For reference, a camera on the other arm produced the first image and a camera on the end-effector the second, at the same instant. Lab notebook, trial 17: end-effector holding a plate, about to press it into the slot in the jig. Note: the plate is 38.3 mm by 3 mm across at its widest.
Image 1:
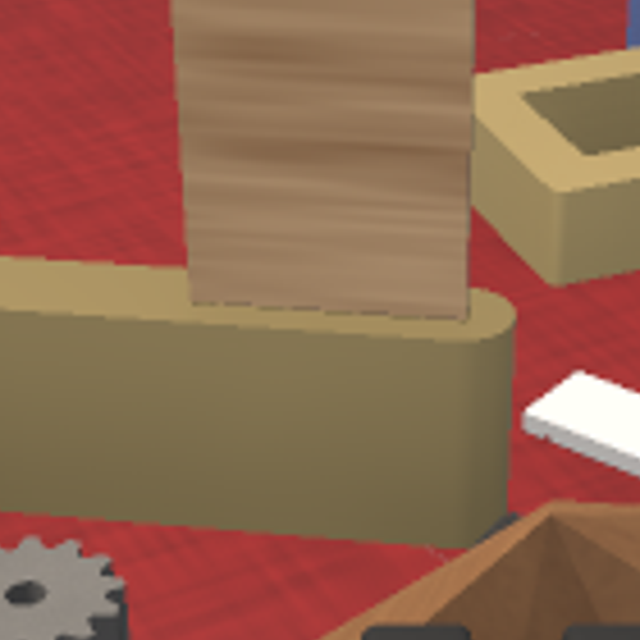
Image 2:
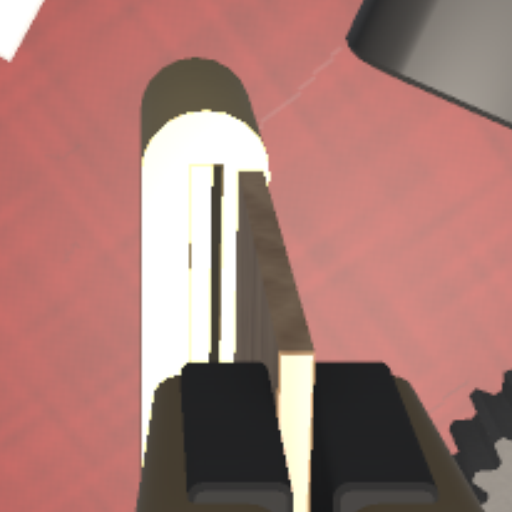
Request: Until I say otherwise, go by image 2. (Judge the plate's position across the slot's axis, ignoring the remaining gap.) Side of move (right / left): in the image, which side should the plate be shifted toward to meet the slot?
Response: Left

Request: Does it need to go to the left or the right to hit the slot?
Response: left
